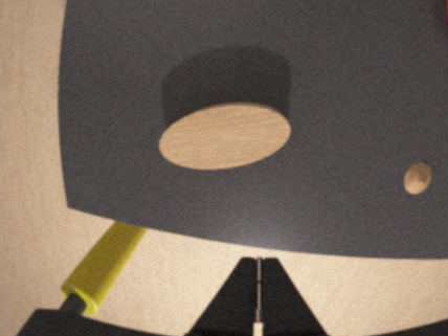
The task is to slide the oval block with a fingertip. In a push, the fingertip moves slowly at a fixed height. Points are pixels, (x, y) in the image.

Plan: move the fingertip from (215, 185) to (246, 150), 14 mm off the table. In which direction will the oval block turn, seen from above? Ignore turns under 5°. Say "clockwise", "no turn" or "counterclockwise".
counterclockwise
